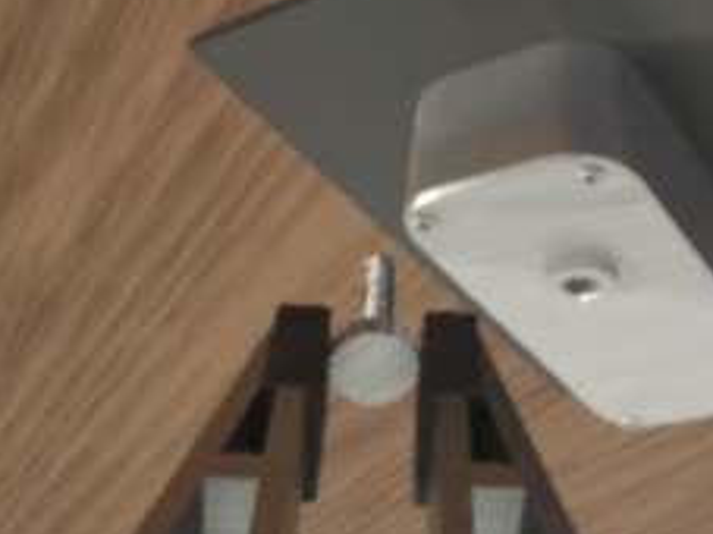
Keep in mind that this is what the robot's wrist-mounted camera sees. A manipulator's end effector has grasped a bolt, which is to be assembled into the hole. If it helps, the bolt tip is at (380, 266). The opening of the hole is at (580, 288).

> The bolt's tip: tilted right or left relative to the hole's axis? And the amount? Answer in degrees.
5 deg left
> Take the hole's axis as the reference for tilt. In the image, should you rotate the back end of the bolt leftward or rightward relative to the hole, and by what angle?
Leftward, 5°
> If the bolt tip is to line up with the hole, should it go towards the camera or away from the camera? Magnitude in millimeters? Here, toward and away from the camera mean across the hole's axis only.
17 mm away
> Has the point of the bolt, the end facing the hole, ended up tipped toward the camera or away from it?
Away from it
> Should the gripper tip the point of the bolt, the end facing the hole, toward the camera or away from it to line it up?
Toward the camera
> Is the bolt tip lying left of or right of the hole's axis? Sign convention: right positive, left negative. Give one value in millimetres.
-32
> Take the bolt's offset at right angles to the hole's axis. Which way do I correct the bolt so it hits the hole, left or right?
right
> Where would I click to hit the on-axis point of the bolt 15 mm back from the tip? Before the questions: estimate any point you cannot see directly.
(376, 333)
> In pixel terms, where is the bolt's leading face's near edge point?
(380, 252)
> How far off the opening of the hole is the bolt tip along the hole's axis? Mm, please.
8 mm
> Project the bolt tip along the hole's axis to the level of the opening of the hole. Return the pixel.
(387, 220)
